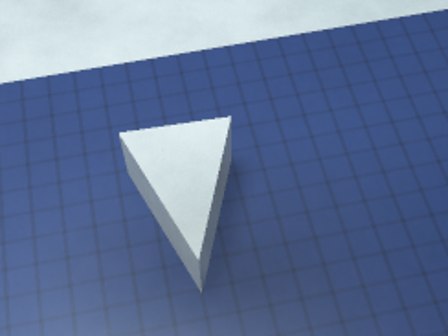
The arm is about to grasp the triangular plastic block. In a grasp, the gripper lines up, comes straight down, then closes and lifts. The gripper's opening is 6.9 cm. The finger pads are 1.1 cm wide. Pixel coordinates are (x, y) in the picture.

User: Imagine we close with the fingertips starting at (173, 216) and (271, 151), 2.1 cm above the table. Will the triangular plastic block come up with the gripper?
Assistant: No.
